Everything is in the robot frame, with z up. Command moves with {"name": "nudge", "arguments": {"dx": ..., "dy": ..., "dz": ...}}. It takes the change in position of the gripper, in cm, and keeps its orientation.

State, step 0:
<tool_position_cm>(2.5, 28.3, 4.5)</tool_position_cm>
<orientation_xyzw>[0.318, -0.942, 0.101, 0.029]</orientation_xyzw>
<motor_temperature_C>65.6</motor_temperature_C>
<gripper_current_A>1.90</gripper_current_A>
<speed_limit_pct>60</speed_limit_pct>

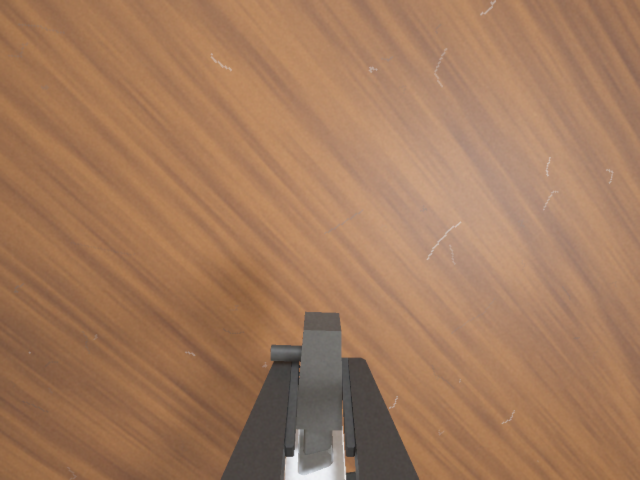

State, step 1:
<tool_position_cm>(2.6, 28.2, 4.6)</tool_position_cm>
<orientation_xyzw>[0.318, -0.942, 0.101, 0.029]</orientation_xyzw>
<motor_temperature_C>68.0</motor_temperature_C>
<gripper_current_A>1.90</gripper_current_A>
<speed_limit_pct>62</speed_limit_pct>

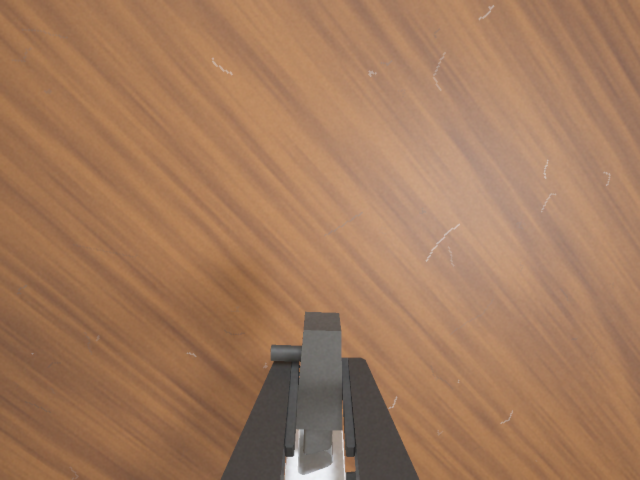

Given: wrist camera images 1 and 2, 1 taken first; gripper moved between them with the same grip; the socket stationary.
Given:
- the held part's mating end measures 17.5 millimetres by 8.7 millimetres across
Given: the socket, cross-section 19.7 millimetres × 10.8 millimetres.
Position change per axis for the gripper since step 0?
(0.1, -0.1, 0.1)
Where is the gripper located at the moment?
(2.6, 28.2, 4.6)
